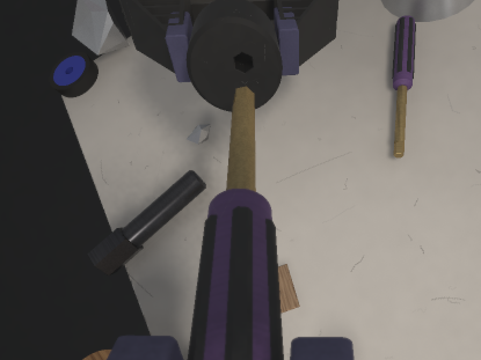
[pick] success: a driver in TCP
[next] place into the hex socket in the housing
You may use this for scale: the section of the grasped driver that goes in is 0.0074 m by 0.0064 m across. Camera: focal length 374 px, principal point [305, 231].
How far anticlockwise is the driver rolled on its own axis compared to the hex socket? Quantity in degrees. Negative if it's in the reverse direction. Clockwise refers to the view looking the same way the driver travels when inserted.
-20

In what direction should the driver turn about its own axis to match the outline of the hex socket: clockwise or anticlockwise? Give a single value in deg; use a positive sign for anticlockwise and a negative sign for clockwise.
20
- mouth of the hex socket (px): [243, 63]
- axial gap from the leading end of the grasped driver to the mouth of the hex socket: 24.8 mm

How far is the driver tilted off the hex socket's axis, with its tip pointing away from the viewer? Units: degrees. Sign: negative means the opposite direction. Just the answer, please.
0

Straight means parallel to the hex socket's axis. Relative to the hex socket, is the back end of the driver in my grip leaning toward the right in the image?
No

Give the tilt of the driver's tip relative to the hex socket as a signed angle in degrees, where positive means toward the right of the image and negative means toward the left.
+2°
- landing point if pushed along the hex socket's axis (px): [243, 67]
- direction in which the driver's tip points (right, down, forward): [-0.10, -0.71, 0.70]
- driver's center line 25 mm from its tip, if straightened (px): [245, 132]
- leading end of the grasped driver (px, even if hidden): [244, 95]

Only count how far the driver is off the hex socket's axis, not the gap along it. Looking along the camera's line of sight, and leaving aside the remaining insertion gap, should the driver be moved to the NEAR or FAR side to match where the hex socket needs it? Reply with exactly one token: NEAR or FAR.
NEAR

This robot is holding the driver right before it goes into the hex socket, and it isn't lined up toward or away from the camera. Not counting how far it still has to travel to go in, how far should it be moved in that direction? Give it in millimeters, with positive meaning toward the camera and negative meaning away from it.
+1.6 mm
